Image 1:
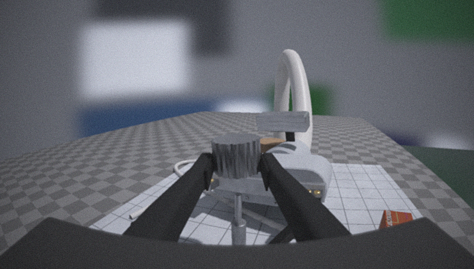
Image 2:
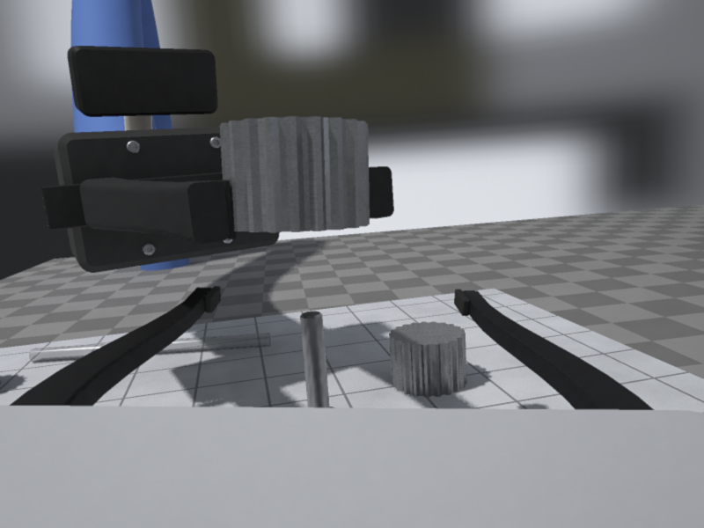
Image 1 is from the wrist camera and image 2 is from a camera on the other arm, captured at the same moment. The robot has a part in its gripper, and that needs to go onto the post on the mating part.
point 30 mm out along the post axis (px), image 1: [237, 157]

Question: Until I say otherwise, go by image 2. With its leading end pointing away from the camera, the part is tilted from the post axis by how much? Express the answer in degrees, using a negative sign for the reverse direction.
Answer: -2
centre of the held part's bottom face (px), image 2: [298, 225]
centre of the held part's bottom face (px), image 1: [237, 169]
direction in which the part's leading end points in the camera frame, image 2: [0.02, 0.99, 0.15]
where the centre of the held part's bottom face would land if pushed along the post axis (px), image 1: [238, 195]

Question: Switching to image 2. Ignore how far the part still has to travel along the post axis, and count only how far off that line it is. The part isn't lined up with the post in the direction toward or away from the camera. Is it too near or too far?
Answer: Too far

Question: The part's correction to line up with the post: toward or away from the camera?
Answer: Toward
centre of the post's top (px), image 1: [238, 193]
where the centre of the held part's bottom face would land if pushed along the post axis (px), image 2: [305, 311]
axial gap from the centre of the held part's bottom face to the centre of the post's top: 21.4 mm
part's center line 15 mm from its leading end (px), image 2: [296, 163]

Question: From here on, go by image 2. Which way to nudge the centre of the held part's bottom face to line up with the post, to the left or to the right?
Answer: right

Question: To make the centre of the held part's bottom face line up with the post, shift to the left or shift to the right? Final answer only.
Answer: right
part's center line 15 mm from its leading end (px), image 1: [236, 150]
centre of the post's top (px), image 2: [311, 313]
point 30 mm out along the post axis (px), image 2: [300, 190]

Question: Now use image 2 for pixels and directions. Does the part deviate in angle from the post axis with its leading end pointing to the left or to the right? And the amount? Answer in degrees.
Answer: 3° left

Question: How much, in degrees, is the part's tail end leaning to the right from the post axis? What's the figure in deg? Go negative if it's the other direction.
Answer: 3
